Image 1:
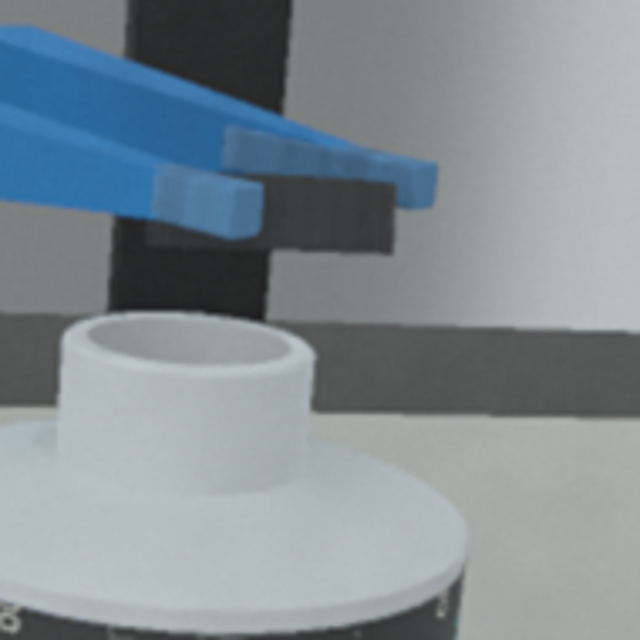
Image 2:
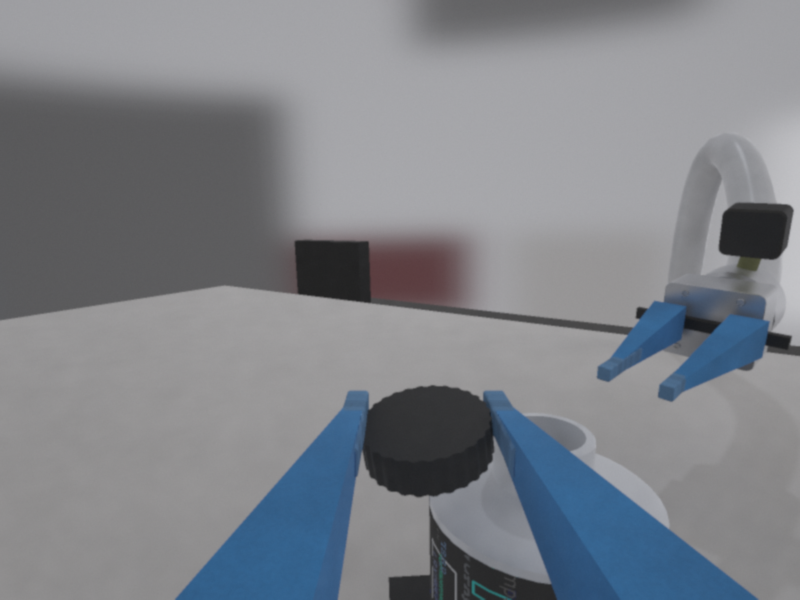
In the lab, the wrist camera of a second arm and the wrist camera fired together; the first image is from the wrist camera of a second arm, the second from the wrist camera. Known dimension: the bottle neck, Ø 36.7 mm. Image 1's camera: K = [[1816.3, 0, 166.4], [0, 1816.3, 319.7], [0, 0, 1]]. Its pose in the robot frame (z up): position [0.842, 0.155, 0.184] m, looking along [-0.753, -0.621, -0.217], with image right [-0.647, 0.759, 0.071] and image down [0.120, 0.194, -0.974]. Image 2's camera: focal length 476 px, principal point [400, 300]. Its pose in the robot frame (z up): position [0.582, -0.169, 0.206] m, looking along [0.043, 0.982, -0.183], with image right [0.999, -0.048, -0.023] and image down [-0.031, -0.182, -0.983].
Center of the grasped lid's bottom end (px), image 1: [269, 250]
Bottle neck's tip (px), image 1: [189, 340]
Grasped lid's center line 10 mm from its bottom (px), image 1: [272, 191]
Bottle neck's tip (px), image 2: [543, 432]
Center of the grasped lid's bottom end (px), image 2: [428, 450]
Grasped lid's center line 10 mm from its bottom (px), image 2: [425, 424]
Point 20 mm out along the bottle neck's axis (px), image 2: [544, 381]
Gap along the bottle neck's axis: 5.7 mm
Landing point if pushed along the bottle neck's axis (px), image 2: [428, 466]
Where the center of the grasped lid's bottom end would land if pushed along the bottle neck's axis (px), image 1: [267, 282]
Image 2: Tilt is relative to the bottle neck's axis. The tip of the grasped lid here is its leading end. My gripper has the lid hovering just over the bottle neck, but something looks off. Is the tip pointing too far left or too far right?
Too far right.
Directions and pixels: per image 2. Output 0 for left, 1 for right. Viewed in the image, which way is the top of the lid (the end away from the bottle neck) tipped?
0
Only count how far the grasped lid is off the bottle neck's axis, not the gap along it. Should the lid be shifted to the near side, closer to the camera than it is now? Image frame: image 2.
No
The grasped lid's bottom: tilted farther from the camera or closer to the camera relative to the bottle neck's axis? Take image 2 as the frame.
Farther
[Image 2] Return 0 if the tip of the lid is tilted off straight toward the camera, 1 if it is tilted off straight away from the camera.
1
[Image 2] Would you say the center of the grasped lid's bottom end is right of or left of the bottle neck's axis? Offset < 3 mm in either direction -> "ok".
Left
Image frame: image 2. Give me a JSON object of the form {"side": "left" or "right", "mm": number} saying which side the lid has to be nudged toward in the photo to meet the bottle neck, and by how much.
{"side": "right", "mm": 39.0}
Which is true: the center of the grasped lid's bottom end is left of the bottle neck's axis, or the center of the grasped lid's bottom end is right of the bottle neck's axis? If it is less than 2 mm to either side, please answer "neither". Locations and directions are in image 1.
Right
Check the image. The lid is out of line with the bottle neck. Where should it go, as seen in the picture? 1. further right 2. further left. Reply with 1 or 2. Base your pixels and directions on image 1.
2
